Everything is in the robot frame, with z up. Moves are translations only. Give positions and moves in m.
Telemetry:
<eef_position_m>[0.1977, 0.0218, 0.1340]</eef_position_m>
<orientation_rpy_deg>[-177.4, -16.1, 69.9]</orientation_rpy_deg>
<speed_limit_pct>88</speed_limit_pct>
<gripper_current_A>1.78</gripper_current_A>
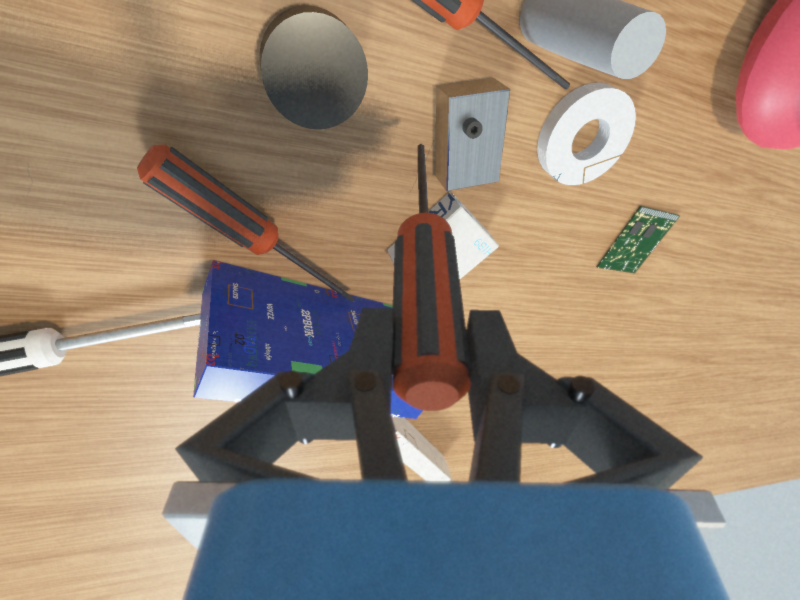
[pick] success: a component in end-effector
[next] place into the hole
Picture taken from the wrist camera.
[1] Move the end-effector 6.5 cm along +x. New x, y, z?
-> [0.2627, 0.0218, 0.1340]
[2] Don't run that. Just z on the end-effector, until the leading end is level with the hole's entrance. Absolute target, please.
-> [0.1977, 0.0218, 0.1274]
